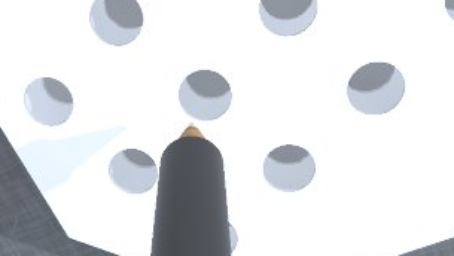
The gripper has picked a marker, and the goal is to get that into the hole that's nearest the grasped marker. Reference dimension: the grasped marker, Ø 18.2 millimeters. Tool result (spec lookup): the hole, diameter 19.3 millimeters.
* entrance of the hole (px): x=204, y=95
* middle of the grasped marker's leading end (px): x=192, y=124
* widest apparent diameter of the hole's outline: 54 px
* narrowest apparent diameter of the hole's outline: 51 px
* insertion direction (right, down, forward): [0.17, -0.45, 0.88]
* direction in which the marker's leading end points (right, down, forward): [0.07, -0.45, 0.89]
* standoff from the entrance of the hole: 28.4 mm
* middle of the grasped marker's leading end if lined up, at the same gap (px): x=197, y=124
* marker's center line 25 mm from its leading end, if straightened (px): x=183, y=155
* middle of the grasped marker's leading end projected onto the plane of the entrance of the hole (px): x=200, y=96
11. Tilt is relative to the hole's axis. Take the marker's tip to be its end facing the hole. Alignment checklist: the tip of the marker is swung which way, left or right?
left
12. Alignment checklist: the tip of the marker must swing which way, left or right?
right
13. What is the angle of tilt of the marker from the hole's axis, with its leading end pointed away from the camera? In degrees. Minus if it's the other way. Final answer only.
+1.3
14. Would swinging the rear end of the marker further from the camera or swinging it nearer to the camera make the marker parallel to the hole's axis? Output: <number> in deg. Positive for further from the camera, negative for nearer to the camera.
+1.3
